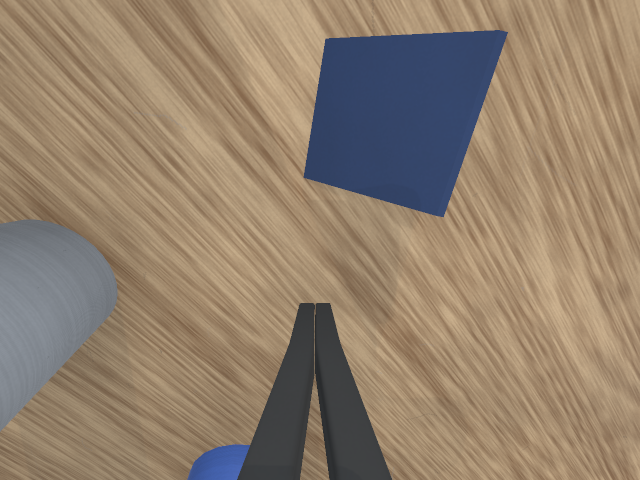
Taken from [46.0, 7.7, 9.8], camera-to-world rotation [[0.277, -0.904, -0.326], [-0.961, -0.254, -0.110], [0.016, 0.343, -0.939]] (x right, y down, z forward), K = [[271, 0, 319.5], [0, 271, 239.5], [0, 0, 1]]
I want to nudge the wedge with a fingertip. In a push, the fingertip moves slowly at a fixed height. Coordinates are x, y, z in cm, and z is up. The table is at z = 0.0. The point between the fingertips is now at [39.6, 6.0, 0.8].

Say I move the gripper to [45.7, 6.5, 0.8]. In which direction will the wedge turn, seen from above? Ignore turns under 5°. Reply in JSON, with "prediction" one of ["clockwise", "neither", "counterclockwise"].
{"prediction": "clockwise"}

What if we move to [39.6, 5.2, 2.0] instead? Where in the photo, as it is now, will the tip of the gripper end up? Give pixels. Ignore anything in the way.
[336, 343]

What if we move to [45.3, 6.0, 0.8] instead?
[361, 178]

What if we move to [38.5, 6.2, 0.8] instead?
[301, 339]
